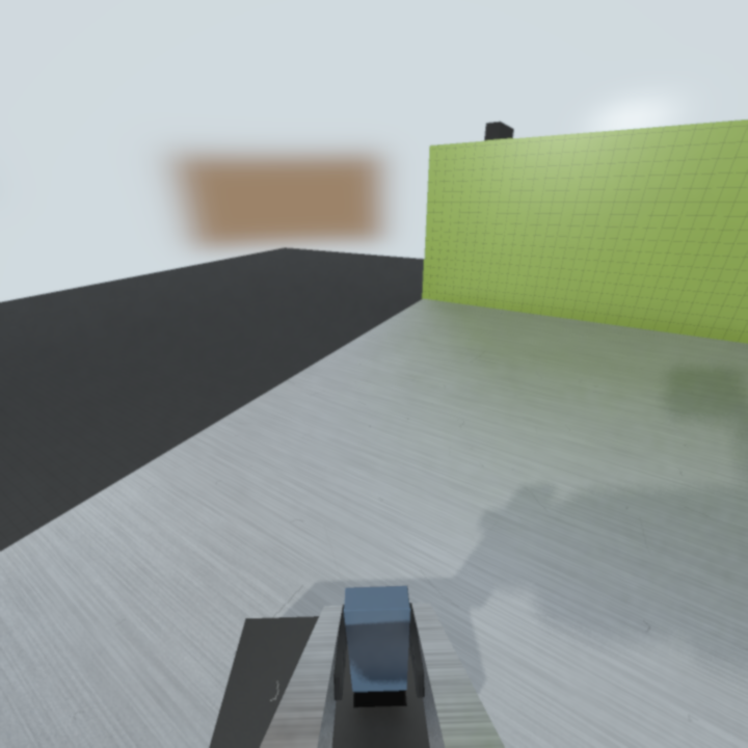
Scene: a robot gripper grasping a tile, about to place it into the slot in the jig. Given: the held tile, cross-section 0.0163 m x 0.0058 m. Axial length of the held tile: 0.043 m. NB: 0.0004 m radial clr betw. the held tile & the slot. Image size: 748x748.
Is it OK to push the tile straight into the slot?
Yes. It's lined up and straight, so slide it straight in.

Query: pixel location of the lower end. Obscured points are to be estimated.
(379, 679)

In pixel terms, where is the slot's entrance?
(379, 693)

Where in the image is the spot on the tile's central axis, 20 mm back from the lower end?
(378, 645)

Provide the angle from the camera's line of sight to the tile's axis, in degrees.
21

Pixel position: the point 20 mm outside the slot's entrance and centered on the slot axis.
(379, 662)

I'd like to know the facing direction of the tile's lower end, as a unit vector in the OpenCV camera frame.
[0.02, 0.89, 0.46]

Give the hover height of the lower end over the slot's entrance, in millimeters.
10

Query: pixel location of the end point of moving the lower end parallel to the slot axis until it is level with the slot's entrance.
(379, 693)
